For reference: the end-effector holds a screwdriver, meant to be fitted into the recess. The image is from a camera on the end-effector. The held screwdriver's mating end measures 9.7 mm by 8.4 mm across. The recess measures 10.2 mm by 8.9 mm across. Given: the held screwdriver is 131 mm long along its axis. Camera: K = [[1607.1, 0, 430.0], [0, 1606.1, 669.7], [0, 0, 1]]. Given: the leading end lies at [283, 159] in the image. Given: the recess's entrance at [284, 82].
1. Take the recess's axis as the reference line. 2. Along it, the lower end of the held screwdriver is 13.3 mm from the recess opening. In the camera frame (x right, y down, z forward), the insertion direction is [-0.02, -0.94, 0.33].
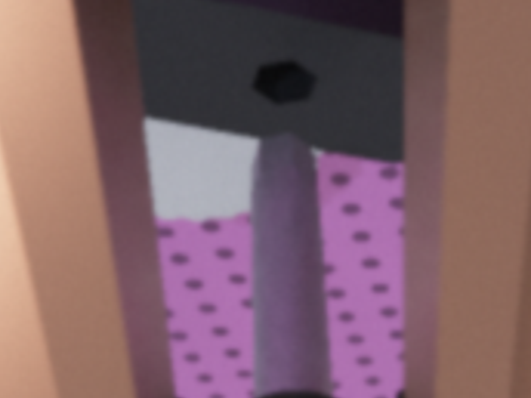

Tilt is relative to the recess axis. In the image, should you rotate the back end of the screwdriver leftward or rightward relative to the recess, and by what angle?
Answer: Leftward, 2°
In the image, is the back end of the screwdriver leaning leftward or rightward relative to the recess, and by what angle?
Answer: Rightward, 2°
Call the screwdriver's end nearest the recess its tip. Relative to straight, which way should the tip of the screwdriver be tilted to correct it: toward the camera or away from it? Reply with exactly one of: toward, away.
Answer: toward
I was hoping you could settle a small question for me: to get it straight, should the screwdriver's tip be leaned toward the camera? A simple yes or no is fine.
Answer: Yes
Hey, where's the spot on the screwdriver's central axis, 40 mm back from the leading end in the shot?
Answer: [290, 328]
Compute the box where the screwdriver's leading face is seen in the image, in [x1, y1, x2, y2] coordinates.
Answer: [256, 134, 310, 183]
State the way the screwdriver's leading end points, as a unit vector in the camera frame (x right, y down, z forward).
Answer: [-0.08, -0.75, 0.66]
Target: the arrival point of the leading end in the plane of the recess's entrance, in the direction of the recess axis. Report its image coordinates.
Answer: [284, 83]
